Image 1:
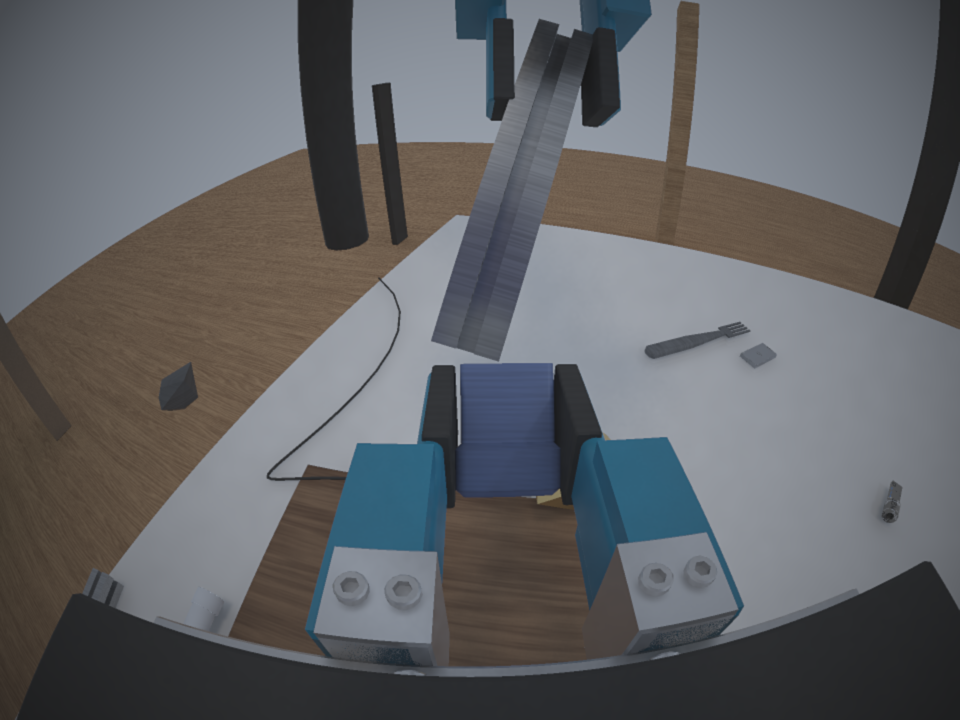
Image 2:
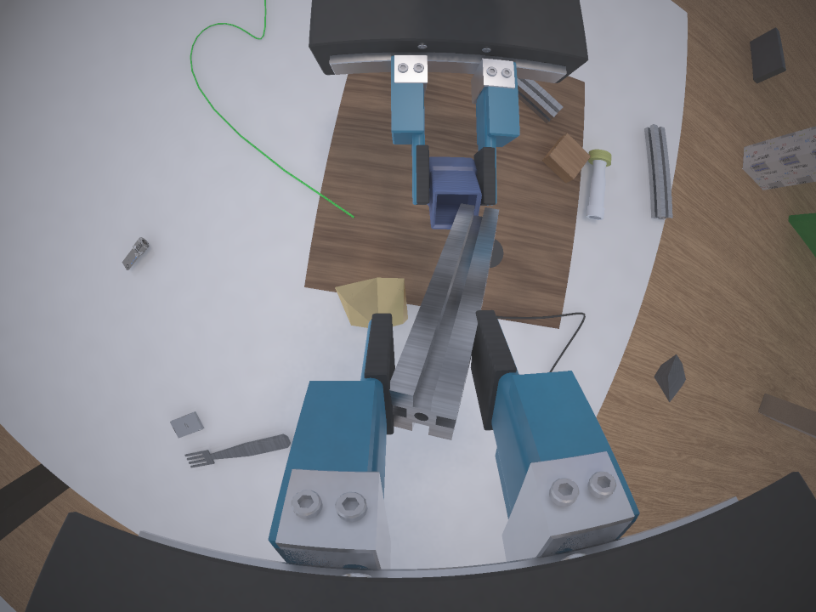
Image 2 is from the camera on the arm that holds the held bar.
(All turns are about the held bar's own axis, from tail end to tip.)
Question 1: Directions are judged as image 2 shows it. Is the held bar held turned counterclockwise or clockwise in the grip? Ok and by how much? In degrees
clockwise, 2°
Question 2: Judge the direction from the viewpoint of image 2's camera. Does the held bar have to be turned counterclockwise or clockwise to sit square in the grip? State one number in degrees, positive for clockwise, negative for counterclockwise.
-2
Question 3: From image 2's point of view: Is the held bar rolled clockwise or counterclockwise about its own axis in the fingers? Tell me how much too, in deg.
clockwise, 2°
